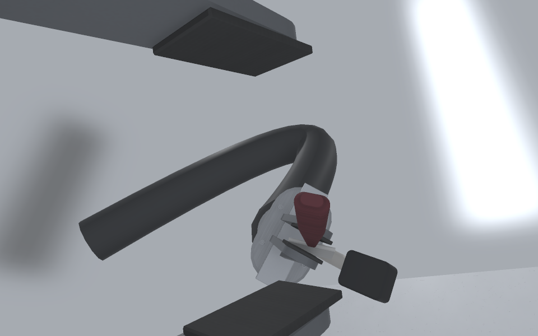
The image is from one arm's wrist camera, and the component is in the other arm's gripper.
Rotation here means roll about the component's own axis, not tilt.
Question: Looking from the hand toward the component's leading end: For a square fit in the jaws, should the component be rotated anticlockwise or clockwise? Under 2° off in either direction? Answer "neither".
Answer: anticlockwise
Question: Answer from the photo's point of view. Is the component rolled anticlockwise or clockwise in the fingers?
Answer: anticlockwise
